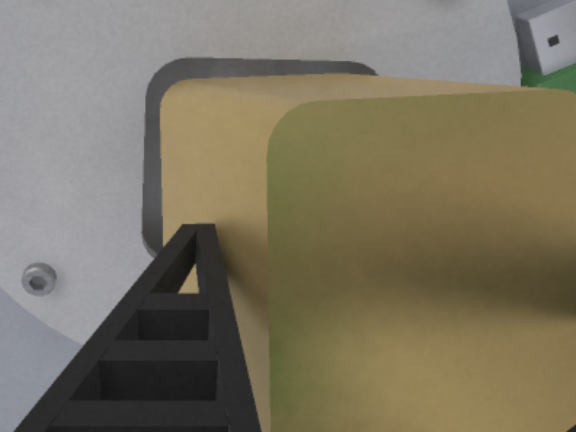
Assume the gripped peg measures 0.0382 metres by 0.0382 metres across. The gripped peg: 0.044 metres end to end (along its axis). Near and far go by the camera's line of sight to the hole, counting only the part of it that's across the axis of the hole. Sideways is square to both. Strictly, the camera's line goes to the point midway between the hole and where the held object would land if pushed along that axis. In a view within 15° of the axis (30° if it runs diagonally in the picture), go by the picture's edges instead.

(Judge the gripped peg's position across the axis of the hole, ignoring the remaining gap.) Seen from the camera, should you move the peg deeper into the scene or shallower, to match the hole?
Deeper

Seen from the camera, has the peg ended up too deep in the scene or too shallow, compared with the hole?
Too shallow

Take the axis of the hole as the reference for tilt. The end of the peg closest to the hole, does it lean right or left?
It leans left.

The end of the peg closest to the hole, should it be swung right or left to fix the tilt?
It should be swung right.

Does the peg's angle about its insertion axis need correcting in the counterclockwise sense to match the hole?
No.

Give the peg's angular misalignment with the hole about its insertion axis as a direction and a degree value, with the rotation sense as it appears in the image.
anticlockwise 2 deg

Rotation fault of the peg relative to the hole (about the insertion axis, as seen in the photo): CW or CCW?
CCW

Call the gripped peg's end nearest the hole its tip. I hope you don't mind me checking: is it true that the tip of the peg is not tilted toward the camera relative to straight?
Yes

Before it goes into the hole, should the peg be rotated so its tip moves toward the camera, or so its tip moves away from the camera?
It should be rotated so its tip moves toward the camera.

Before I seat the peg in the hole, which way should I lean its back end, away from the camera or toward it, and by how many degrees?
Away from the camera, by 10 degrees.
